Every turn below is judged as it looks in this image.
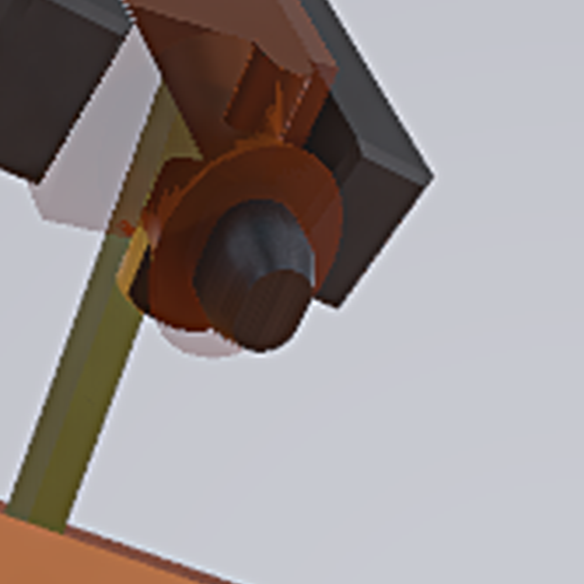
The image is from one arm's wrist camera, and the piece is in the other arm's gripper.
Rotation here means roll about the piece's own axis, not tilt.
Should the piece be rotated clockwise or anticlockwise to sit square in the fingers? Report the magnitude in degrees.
clockwise, 10.0°
